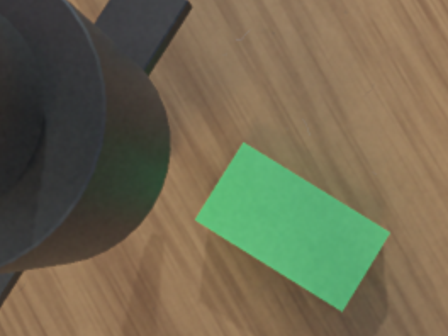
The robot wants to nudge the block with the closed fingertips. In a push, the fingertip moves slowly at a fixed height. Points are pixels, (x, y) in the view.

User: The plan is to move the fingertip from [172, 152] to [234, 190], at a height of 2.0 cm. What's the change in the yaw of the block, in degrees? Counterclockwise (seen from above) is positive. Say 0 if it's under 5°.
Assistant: 0
